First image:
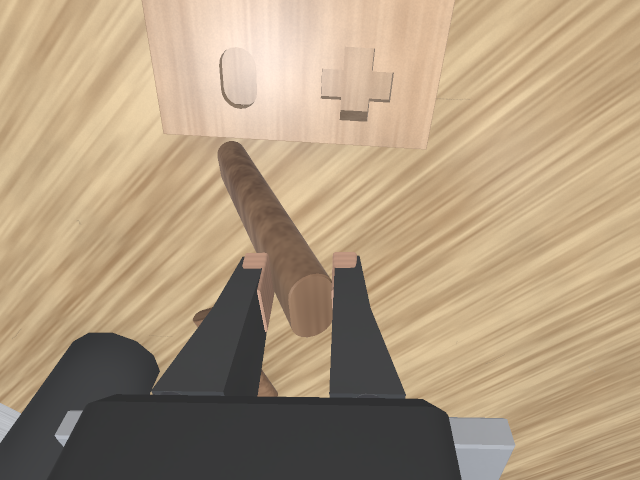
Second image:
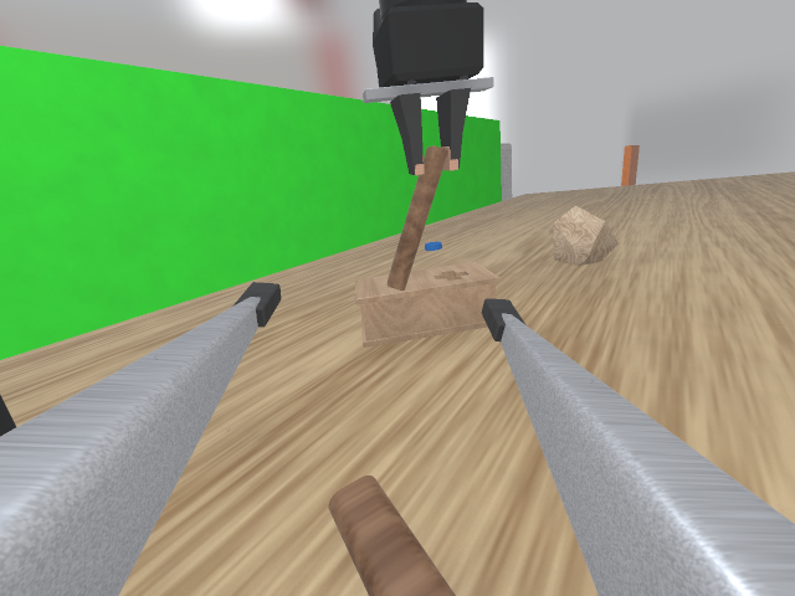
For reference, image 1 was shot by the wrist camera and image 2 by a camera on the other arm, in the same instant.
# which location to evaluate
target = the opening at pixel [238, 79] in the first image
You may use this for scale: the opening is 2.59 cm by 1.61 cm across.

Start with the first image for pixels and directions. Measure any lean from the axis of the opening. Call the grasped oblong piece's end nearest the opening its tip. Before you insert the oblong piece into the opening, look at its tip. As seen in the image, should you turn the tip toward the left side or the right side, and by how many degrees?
The right side, 24 degrees
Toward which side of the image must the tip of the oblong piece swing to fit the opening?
Right
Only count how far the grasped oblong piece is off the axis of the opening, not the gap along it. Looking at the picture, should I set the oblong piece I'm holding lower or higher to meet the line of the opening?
higher
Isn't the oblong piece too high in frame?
No
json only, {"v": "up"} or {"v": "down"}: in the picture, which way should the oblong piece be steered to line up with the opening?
{"v": "up"}
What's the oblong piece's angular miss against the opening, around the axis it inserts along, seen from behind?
5 degrees counterclockwise
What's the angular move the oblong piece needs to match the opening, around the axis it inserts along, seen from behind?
5 degrees clockwise
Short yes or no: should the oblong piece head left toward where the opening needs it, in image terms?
No
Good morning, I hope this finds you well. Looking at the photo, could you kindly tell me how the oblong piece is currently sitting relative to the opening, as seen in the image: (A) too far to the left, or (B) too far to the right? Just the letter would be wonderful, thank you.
A
